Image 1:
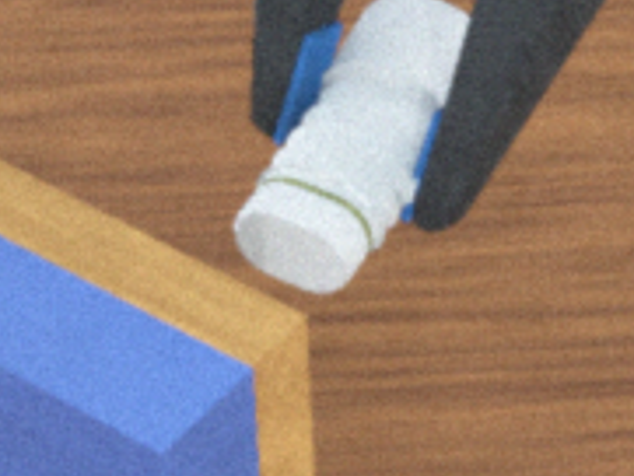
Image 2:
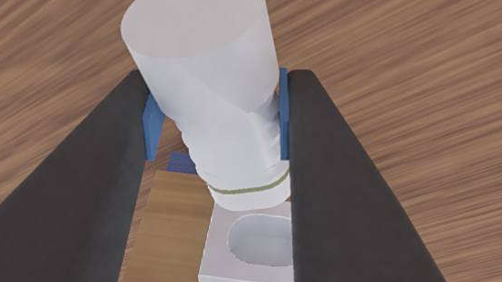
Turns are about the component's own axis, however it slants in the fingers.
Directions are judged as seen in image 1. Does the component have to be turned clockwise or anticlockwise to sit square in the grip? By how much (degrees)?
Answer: 0.2 degrees clockwise
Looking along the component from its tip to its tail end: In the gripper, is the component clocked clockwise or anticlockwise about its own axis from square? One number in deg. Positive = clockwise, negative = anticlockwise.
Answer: -0.2
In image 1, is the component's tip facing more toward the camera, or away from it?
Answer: Toward
